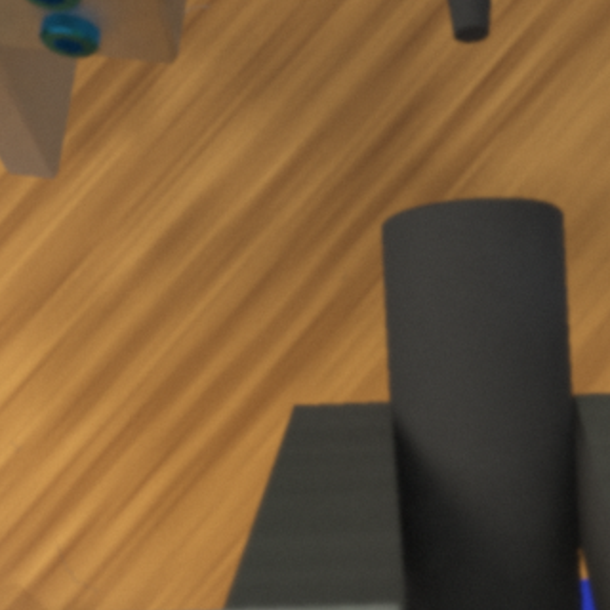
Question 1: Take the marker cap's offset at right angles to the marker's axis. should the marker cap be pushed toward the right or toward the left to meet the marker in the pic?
toward the right

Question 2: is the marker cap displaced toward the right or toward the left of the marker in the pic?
toward the left

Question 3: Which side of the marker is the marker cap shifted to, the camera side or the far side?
The far side, 1.6 mm.

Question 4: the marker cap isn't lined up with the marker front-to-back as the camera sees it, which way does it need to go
forward, toward the camera

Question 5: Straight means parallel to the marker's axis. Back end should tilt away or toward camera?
toward
